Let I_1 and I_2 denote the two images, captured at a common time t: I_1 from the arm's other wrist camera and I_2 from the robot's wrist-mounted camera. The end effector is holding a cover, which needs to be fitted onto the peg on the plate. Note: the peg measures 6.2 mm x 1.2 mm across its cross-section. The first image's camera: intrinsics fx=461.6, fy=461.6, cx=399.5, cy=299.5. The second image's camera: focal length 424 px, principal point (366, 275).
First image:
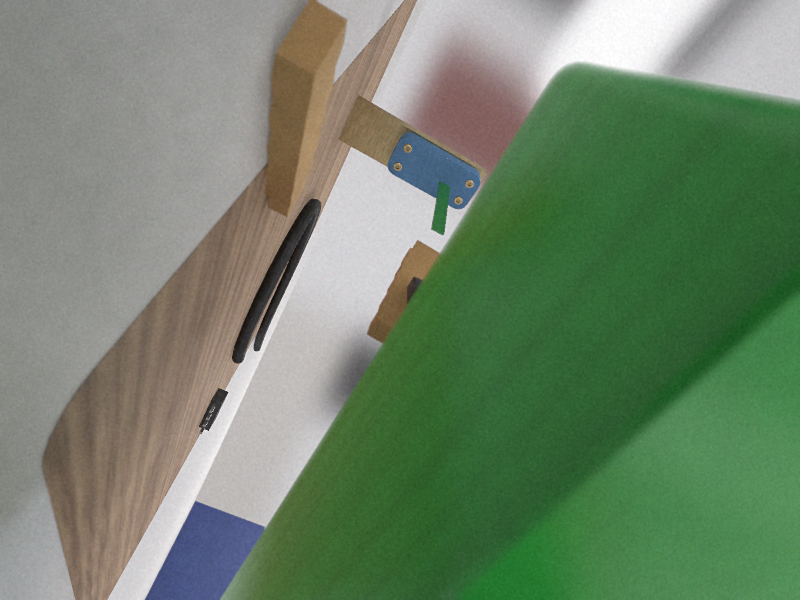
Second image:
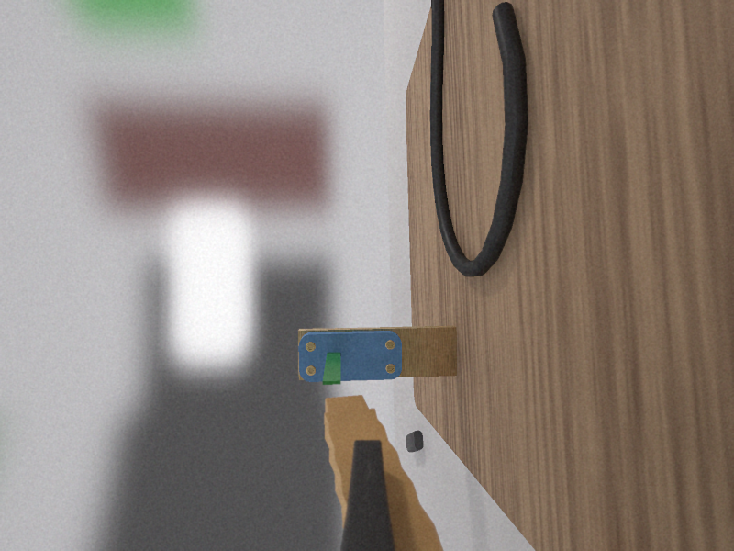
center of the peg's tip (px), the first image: (437, 231)
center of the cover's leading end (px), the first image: (425, 252)
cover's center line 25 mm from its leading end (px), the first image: (414, 279)
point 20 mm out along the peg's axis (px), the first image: (434, 255)
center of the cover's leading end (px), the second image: (344, 405)
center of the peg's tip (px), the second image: (331, 382)
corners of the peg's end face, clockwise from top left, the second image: (322, 381), (340, 380), (340, 384), (322, 384)
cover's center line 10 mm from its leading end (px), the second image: (349, 421)
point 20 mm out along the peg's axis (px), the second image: (330, 400)
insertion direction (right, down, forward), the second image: [-0.06, -0.02, 1.00]
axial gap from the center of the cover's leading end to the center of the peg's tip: 22 mm
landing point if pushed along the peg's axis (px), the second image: (343, 385)
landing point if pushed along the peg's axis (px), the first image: (430, 225)
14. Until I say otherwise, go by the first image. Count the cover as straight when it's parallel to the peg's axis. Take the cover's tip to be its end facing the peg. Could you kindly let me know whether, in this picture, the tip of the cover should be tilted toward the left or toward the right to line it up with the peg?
The tip should be tilted toward the left.
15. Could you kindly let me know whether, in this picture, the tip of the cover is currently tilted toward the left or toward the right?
The tip is tilted toward the right.
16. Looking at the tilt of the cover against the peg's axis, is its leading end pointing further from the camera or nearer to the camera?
further
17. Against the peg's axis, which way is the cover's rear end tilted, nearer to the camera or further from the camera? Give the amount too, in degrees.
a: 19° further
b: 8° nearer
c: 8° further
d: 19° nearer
b
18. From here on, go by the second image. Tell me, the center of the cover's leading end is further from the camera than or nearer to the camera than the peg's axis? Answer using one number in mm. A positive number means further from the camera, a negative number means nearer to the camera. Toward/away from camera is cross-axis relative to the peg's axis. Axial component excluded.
1
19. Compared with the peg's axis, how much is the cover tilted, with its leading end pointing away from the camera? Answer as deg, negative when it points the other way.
-5
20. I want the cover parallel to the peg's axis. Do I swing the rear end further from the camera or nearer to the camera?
nearer
